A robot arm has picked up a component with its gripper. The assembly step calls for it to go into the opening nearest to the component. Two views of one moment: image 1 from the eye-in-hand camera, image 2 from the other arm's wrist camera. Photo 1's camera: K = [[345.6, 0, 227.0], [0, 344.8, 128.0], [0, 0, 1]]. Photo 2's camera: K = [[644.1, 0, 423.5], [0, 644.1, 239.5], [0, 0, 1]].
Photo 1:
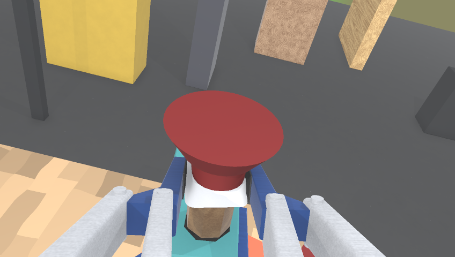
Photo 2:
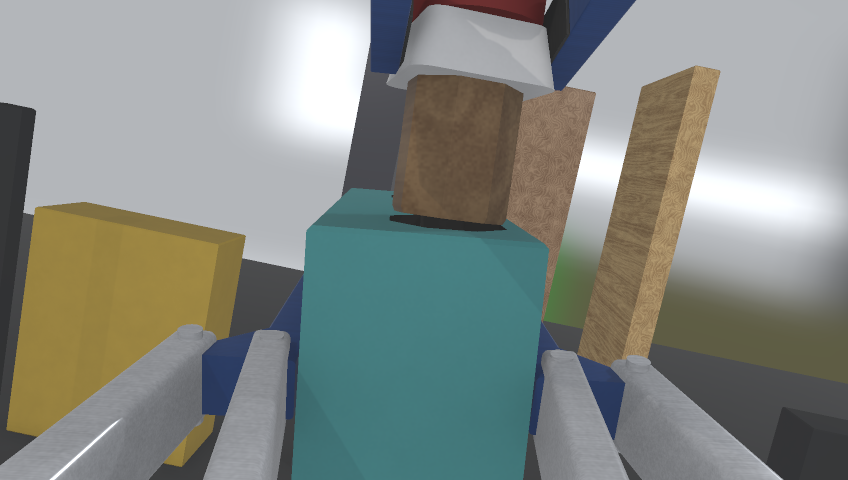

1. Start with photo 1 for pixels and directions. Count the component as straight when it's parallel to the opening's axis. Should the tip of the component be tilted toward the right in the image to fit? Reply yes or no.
yes
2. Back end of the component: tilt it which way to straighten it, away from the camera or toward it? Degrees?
Toward the camera, 4°
